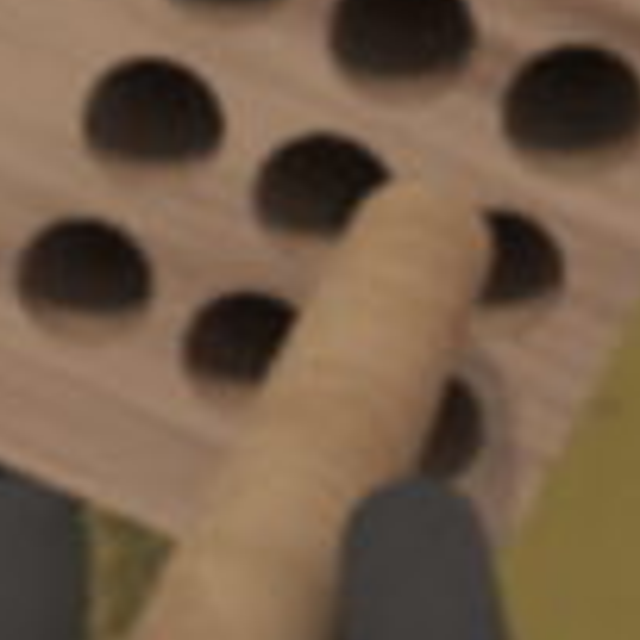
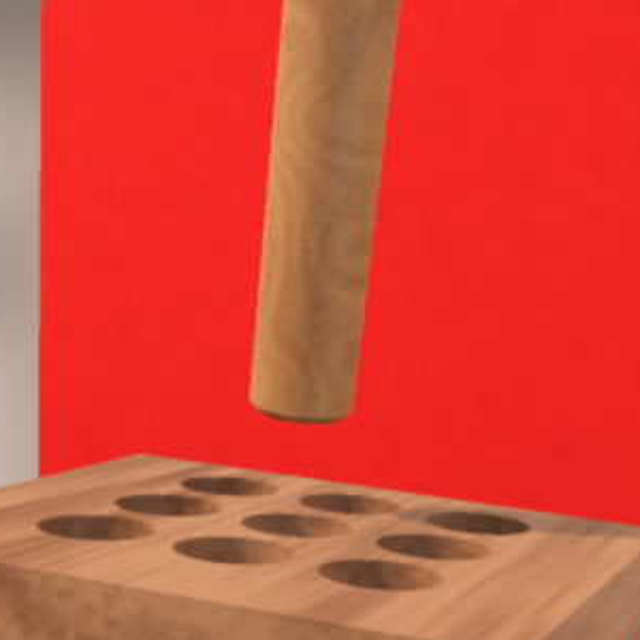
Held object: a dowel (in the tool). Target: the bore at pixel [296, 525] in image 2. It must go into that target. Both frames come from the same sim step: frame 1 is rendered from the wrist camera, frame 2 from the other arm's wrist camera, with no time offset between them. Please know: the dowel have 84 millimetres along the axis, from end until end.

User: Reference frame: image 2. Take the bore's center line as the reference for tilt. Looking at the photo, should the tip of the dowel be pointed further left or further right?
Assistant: It should be pointed further right.
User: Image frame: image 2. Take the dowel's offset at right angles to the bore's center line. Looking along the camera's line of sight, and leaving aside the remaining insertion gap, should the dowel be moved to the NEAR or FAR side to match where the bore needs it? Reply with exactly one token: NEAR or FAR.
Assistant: NEAR
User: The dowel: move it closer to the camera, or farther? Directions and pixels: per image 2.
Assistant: Closer
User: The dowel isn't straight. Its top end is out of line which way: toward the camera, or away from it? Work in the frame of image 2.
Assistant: toward
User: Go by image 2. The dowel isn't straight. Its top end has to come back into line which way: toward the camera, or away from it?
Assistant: away
